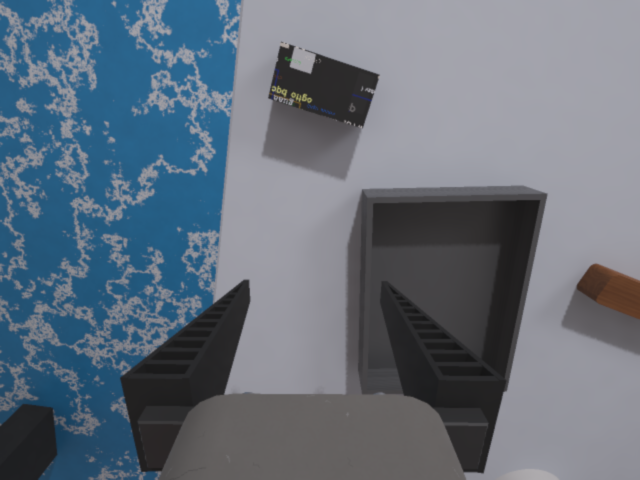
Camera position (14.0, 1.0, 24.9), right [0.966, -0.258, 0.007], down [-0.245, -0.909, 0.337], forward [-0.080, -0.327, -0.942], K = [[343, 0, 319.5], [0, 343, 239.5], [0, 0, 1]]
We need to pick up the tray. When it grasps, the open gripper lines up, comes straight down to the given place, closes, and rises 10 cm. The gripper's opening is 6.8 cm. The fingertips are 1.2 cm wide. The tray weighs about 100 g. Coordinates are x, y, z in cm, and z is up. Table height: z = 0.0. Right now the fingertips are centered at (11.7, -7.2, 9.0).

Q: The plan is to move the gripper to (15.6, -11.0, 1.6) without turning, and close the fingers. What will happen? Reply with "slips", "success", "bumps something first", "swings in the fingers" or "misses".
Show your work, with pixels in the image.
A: Open fingertips: (334, 274) and (424, 275)
Their height above the table: 1.6 cm
Way in: clear.
The fingers overlap it by 1.2 cm from their tips.
Width at the pads: 0.3 cm
Once gripped, the pads press on it head-on.
Weight: about 100 g
Center of mass: (435, 292), 6.0 cm horizontally from the middle of where it's gripped
The pads can hold that.
Answer: success
